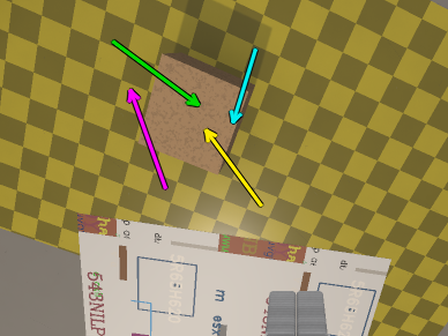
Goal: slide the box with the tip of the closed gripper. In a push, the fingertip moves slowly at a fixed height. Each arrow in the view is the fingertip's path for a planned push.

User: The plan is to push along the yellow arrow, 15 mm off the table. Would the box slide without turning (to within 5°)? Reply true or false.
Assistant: false
